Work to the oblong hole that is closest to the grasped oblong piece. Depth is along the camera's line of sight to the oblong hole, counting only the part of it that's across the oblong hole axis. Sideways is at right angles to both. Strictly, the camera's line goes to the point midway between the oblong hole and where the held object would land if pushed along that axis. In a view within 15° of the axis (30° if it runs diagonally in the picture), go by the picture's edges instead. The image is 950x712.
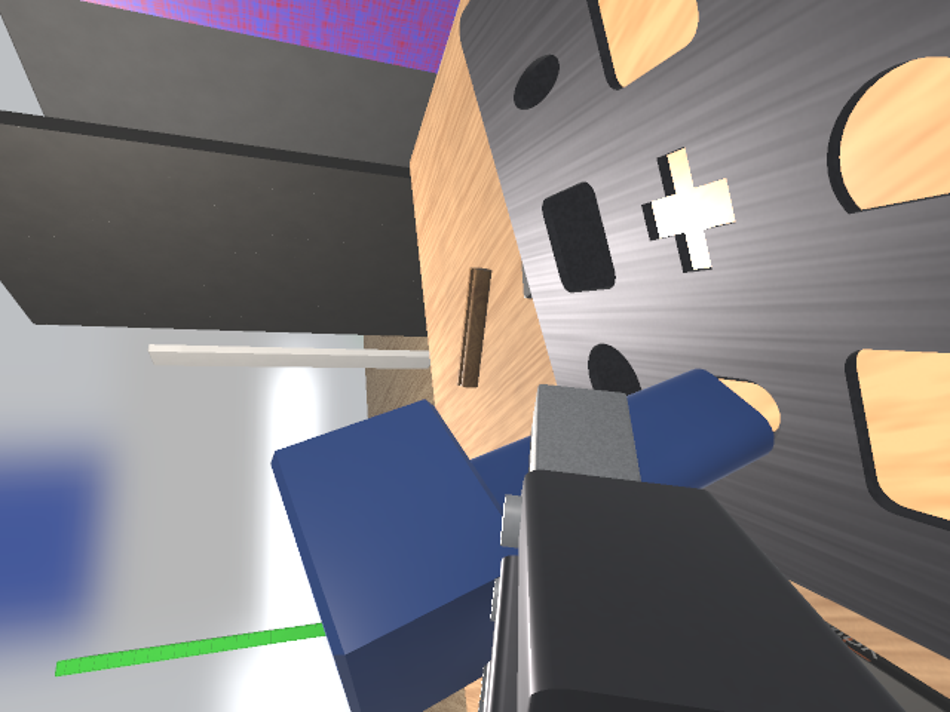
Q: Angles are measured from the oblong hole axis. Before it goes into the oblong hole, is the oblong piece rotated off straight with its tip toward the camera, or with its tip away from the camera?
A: It's rotated with its tip away from the camera.
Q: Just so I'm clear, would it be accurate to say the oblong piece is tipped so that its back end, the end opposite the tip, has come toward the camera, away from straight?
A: Yes
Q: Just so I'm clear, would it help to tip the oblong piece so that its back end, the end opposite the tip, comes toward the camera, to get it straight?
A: No
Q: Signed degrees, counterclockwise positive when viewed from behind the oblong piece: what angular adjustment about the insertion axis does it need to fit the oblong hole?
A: +35.8
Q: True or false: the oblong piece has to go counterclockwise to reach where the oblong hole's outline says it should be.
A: True.
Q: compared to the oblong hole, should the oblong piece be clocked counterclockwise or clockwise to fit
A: counterclockwise
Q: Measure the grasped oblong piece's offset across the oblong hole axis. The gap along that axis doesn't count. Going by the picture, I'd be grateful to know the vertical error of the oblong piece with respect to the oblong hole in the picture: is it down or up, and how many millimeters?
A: Down, 1 mm
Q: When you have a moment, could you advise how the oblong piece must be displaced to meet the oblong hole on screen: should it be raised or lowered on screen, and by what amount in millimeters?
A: Raised, 1 mm
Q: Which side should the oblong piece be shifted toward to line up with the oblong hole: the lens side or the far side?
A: the far side
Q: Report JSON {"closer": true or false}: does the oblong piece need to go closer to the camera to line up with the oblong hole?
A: {"closer": false}
